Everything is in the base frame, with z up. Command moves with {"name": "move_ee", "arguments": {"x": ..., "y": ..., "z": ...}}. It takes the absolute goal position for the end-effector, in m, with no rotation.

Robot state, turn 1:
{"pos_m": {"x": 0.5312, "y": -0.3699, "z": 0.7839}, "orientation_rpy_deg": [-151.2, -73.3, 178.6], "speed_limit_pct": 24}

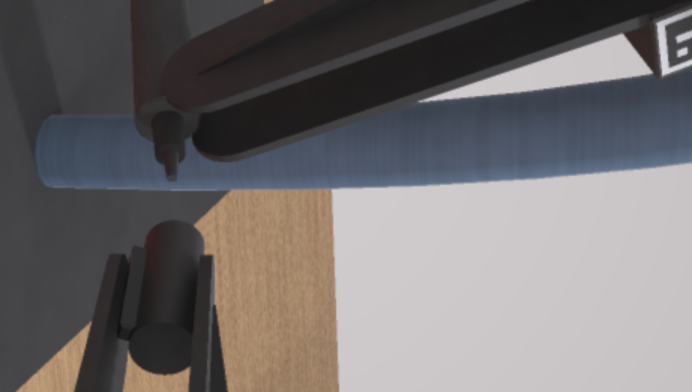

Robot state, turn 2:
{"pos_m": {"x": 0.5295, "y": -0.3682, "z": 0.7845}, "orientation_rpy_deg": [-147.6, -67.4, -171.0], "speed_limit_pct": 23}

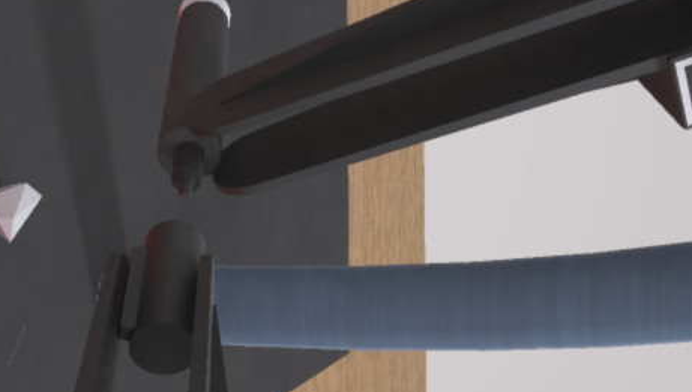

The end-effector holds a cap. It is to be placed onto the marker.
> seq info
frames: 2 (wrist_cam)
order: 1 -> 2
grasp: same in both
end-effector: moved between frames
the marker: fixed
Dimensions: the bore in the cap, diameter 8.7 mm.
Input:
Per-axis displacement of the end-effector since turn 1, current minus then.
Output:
{"x": -0.0017, "y": 0.0017, "z": 0.0006}
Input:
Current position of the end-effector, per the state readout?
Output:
{"x": 0.5295, "y": -0.3682, "z": 0.7845}
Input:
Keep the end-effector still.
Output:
{"name": "move_ee", "arguments": {"x": 0.5295, "y": -0.3682, "z": 0.7845}}
